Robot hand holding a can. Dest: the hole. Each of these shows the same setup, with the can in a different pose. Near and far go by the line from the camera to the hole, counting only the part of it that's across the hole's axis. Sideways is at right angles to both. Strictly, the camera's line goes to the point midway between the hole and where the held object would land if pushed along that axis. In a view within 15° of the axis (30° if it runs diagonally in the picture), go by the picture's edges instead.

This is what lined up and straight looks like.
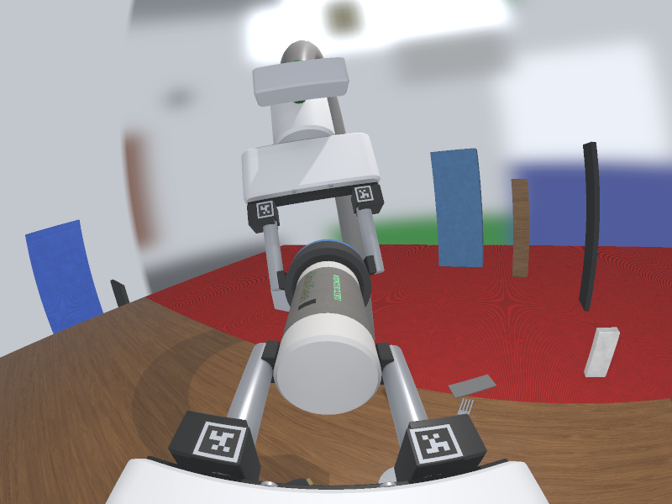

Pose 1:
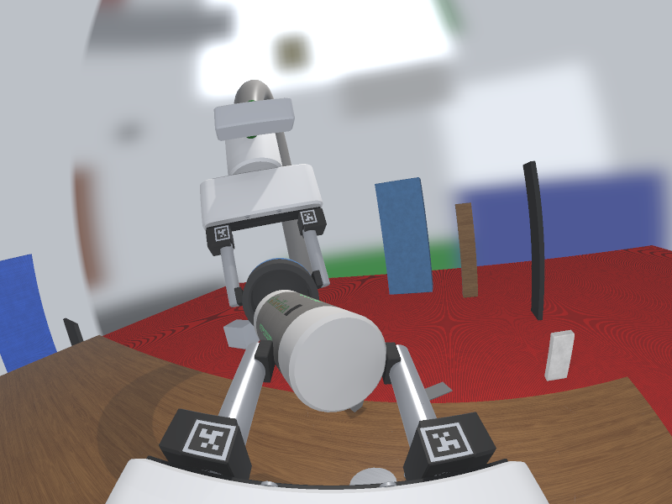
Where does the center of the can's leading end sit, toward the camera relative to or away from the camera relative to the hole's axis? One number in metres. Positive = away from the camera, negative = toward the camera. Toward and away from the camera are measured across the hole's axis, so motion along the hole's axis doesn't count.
0.007
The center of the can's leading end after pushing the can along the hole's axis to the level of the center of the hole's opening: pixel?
[282, 308]
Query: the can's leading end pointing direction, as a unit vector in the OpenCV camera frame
[-0.43, 0.03, 0.90]
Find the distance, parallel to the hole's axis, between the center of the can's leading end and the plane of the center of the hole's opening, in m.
Unclear at this size: probably 0.010 to 0.037 m. A closer look would settle it.

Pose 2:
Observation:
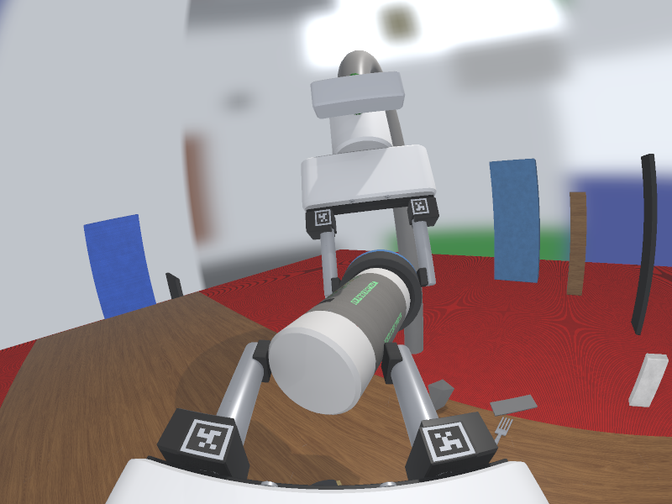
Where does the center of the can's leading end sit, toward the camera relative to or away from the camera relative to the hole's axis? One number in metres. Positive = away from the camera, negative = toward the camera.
-0.005
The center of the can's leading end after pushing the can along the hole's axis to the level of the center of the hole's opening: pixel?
[379, 293]
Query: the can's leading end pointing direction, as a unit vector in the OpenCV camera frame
[0.42, -0.20, 0.89]
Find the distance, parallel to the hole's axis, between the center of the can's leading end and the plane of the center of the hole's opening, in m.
0.010 m

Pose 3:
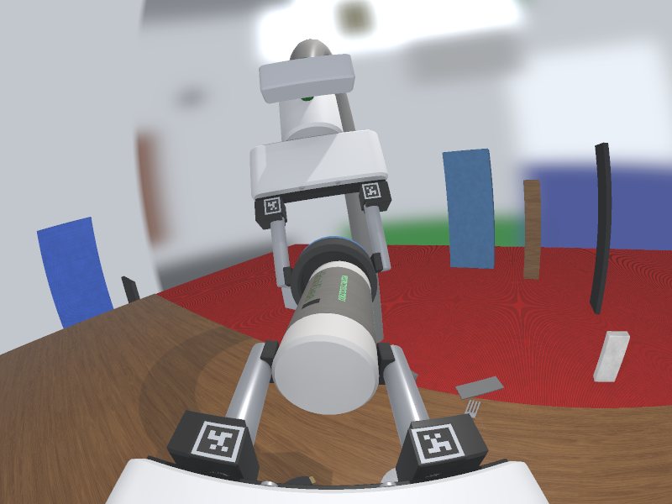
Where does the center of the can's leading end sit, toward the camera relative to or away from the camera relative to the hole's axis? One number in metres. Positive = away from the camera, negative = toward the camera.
0.003
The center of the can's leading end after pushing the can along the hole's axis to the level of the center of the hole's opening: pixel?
[339, 289]
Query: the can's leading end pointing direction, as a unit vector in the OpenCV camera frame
[0.06, -0.26, 0.96]
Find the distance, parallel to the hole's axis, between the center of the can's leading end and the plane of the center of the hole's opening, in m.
0.001 m

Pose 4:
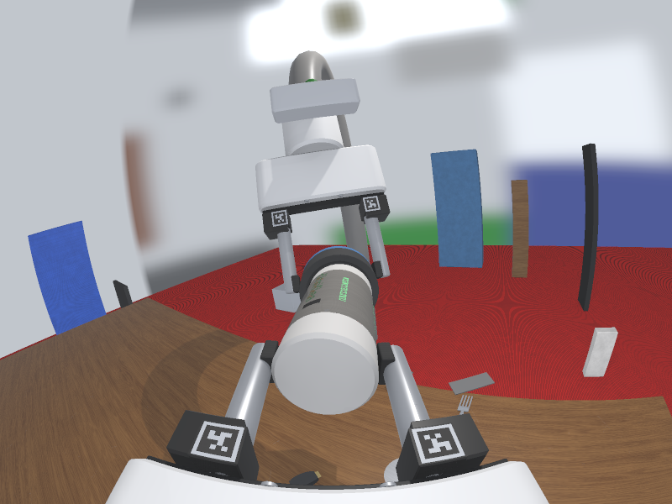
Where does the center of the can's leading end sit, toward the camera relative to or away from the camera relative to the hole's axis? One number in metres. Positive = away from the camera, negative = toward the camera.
-0.008
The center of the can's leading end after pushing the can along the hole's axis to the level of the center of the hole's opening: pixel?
[339, 284]
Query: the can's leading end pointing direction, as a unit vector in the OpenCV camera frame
[0.07, -0.23, 0.97]
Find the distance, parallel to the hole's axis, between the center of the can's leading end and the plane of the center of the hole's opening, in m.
0.020 m

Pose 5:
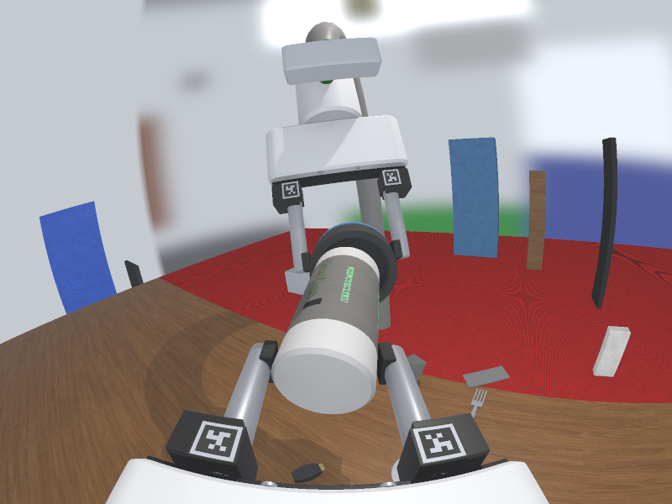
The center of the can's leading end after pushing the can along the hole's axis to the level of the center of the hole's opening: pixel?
[347, 273]
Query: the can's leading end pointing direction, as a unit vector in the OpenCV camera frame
[0.13, -0.41, 0.90]
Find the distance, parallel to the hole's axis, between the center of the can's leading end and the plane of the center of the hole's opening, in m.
0.004 m

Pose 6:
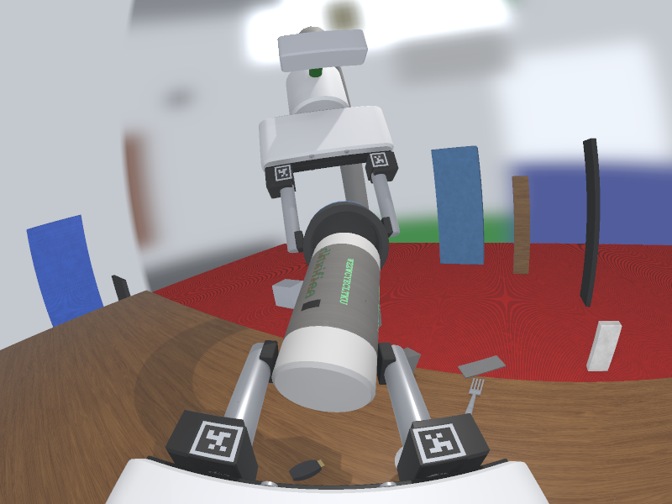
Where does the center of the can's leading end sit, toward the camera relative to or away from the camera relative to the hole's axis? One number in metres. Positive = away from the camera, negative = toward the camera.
0.005
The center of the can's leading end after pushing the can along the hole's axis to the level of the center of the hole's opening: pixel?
[345, 253]
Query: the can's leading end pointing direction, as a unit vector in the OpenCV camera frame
[0.12, -0.56, 0.82]
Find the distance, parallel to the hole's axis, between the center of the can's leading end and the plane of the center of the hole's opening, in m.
Unclear from nearly end-on: probably 0.001 to 0.025 m. A look from the side would settle it.

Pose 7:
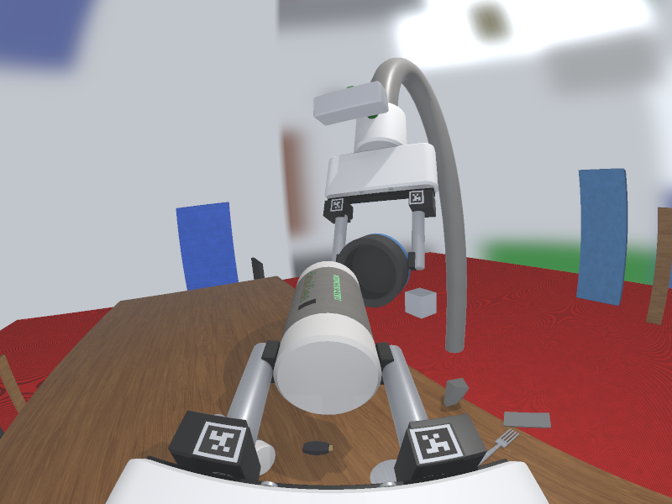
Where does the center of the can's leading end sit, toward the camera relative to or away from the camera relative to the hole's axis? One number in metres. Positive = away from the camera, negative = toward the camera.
0.005
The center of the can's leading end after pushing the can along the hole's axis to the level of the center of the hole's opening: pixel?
[359, 270]
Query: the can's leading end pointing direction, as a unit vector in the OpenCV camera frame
[-0.04, -0.26, 0.96]
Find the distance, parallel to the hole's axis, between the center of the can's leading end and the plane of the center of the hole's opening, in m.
0.060 m
